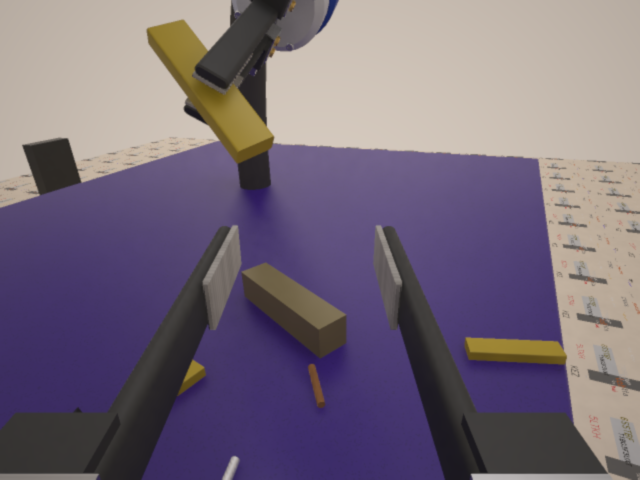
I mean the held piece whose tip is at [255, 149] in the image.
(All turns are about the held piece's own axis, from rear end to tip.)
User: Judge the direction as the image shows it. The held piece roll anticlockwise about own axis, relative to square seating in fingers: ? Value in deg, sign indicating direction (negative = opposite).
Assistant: 16
